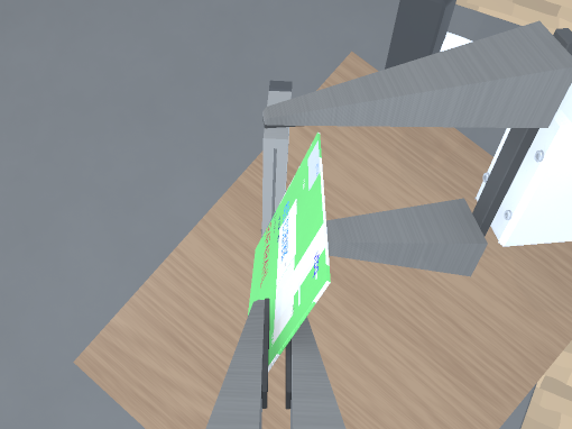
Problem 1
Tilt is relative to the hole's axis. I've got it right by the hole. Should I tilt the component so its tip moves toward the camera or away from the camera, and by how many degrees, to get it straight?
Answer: Tip toward the camera, 12°
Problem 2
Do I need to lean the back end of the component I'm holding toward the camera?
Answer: No.
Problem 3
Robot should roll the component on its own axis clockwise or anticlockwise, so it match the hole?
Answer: anticlockwise
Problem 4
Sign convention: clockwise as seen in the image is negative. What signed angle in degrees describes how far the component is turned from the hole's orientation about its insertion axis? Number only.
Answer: -23
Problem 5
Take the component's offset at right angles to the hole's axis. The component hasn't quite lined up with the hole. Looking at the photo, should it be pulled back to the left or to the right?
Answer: It should be pulled back to the left.
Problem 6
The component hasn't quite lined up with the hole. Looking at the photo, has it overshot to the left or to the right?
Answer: It has overshot to the right.
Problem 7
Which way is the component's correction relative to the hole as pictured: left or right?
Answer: Left
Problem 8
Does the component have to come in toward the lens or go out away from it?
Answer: out
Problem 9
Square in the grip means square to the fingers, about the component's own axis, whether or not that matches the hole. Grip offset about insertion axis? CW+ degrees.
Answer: +25°
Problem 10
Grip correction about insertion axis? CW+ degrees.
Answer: -25°
